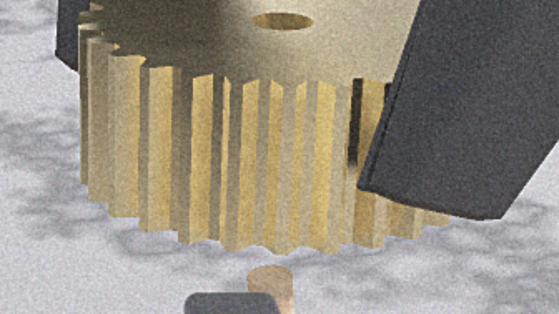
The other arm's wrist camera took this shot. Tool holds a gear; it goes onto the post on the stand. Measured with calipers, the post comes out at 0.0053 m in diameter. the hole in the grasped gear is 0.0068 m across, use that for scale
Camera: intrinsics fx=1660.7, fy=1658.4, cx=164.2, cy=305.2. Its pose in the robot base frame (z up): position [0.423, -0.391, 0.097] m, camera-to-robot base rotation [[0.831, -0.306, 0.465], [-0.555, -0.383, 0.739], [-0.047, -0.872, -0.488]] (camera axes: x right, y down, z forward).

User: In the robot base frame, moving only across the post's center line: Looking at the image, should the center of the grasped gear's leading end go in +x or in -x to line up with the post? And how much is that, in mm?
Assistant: 0.3 mm -x
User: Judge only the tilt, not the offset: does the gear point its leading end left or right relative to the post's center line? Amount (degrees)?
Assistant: 3.4° left
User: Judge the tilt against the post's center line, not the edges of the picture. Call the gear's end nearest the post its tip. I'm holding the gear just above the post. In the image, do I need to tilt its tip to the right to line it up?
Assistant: Yes
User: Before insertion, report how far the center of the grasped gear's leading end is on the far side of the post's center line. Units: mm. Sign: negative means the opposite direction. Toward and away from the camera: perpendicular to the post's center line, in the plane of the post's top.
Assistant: -0.6
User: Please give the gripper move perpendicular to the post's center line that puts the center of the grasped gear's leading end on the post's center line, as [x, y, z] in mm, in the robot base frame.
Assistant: [-0.3, 0.9, 0.0]
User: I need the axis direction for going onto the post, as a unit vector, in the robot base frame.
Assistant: [0.00, 0.00, -1.00]
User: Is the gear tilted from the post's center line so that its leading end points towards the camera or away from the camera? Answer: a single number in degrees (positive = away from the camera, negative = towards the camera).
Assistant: -3.1
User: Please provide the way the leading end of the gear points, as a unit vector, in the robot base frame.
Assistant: [-0.08, -0.01, -1.00]
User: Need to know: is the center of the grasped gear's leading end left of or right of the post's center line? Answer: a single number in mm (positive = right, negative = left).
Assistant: 0.8
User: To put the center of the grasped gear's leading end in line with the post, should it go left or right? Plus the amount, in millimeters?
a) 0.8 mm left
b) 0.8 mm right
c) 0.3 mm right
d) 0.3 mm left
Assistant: a
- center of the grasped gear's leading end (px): (275, 174)
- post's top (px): (270, 275)
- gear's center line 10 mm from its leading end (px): (279, 89)
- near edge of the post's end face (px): (270, 286)
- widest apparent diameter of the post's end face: 46 px
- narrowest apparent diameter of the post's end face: 21 px
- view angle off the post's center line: 61.7°
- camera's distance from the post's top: 19.5 cm
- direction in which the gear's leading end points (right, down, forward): [-0.01, 0.90, 0.44]
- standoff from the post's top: 13.3 mm
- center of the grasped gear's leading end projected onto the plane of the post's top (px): (276, 278)
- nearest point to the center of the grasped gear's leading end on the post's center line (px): (268, 172)
